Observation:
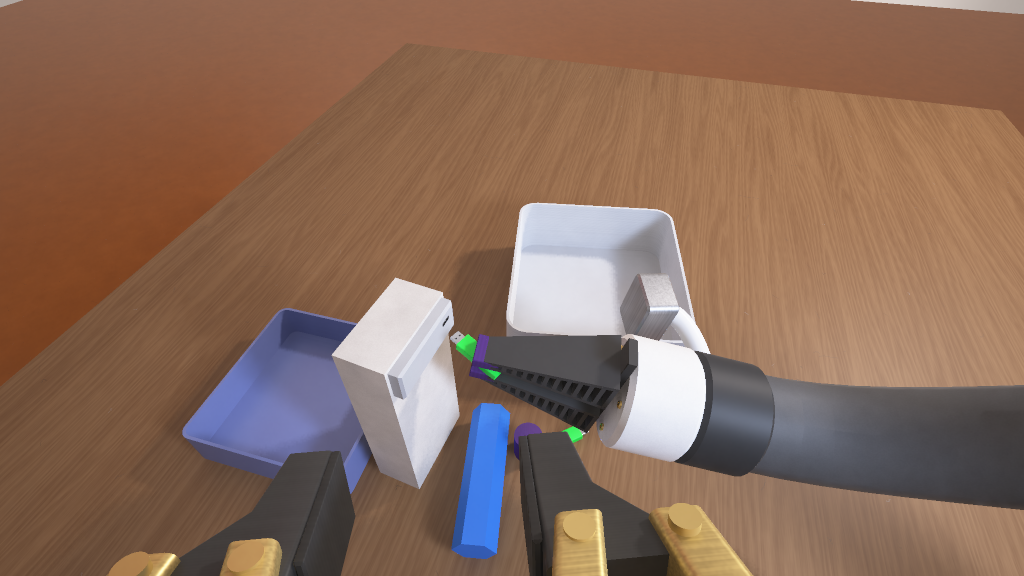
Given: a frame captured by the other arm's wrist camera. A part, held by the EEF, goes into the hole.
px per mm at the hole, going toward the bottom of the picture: 1.5
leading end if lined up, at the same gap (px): (456, 324)
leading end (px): (454, 334)

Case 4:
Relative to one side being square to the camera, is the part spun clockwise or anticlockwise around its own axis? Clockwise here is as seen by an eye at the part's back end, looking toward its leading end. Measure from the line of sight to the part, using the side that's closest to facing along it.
clockwise
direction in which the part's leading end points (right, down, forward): [-0.76, -0.58, 0.28]
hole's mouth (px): (445, 321)
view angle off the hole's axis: 68 deg
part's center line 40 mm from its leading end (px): (499, 372)

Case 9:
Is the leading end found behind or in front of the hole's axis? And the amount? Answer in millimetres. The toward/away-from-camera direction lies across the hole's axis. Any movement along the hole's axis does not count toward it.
behind, 2.8 mm
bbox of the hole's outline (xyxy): [442, 316, 448, 326]

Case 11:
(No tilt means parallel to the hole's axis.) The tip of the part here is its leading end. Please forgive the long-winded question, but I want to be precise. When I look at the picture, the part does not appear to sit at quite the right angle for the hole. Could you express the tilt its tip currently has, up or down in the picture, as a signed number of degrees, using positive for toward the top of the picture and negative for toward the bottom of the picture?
+20°

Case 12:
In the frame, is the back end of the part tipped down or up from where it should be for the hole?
down

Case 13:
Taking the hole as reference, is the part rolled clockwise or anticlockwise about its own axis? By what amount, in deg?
Can't tell exactly from this view: somewhere between 31 deg clockwise and 6 deg anticlockwise. I'd look again from closer, or from another side.
